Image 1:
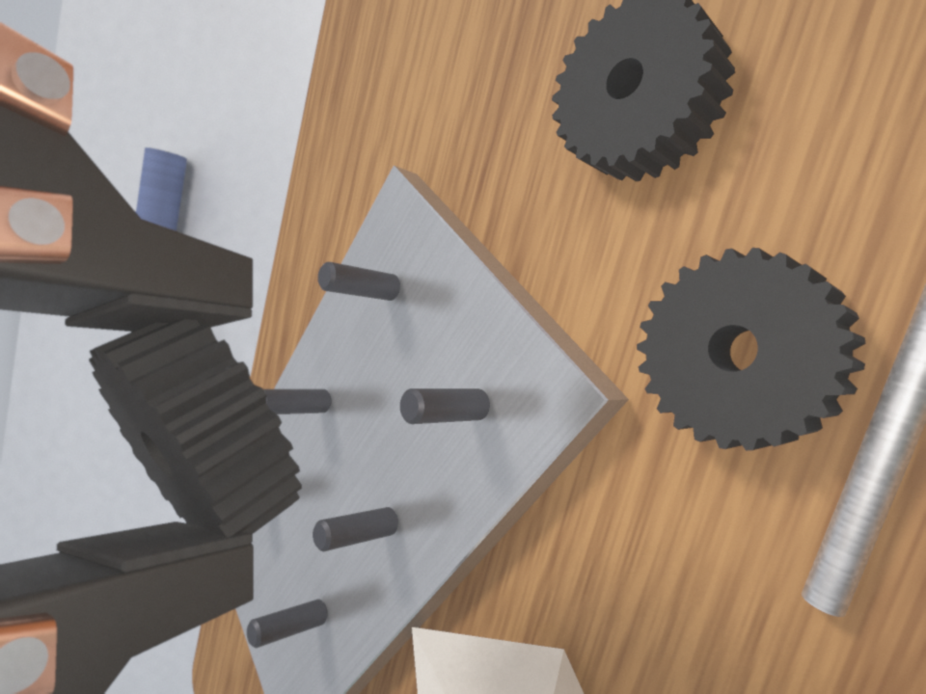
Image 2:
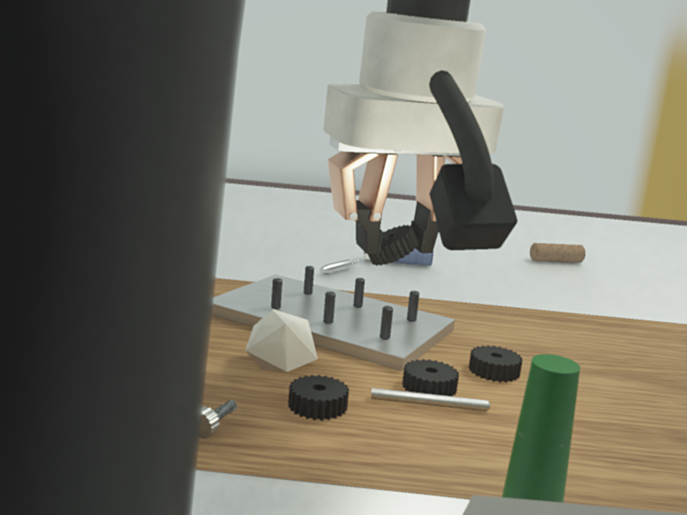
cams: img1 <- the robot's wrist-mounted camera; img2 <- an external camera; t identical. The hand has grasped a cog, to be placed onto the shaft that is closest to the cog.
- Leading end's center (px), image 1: [231, 412]
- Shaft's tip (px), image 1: [408, 406]
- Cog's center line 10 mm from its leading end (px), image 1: [166, 450]
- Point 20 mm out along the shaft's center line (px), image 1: [323, 408]
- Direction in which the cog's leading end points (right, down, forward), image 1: [0.65, -0.45, 0.62]
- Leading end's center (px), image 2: [395, 252]
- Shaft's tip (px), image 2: [388, 307]
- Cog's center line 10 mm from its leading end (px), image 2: [388, 239]
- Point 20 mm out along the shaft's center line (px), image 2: [391, 277]
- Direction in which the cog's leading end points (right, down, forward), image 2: [0.42, 0.86, 0.29]
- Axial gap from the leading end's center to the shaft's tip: 0.0378 m
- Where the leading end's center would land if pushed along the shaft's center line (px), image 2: [389, 308]
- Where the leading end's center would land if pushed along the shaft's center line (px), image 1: [419, 407]
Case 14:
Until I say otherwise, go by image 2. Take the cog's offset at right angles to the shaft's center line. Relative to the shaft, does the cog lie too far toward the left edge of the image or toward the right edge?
It lies too far toward the right edge.
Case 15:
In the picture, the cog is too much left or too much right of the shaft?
Too much right
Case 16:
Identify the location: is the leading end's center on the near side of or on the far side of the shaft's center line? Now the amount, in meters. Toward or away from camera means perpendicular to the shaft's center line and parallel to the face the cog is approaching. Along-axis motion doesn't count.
0.0028 m to the near side
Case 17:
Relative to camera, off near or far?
Near
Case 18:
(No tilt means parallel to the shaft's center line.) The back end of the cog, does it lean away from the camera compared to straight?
No
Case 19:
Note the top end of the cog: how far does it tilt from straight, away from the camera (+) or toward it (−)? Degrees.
-7°
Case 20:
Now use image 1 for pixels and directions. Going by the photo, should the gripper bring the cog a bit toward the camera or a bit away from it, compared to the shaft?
A bit away from the camera, 3.0 mm.
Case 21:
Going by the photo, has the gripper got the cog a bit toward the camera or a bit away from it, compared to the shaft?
A bit toward the camera, 3.0 mm.
